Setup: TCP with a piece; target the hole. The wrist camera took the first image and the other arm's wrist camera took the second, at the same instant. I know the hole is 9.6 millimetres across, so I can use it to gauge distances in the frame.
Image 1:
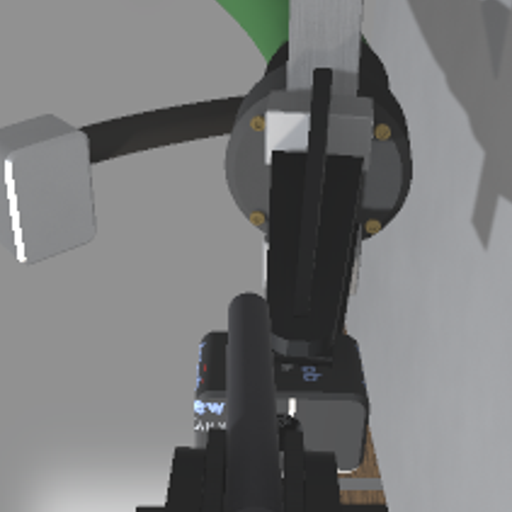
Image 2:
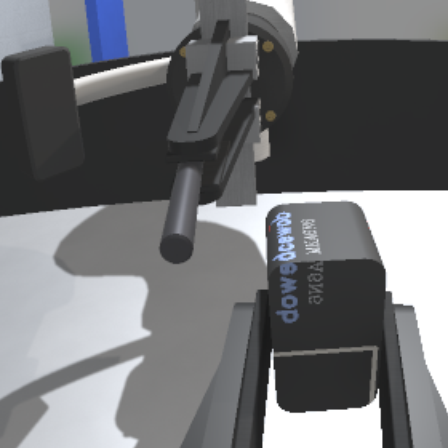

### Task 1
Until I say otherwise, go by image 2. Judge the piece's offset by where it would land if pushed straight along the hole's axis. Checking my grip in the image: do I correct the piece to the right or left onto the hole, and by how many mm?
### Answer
Right, 29.4 mm
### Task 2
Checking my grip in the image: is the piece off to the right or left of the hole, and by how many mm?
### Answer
Left, 29.4 mm
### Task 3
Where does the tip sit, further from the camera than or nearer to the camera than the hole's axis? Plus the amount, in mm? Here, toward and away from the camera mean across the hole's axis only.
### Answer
3.8 mm nearer
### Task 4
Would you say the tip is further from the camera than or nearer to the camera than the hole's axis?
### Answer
nearer
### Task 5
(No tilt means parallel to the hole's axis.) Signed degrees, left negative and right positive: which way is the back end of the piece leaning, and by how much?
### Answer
-2°
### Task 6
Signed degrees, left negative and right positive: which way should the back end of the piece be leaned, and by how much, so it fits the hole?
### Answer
+2°
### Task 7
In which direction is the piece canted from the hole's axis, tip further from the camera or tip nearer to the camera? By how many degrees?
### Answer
1 degree nearer
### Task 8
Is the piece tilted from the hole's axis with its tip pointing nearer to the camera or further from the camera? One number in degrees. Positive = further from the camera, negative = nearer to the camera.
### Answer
-1
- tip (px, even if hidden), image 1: [248, 309]
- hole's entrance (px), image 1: [280, 432]
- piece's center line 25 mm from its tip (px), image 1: [250, 379]
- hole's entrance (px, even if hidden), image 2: [311, 272]
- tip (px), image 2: [176, 250]
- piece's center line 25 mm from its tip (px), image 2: [183, 204]
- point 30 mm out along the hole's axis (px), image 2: [302, 213]
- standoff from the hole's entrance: 1.7 mm
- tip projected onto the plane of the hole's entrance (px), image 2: [175, 254]
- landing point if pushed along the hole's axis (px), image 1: [248, 305]
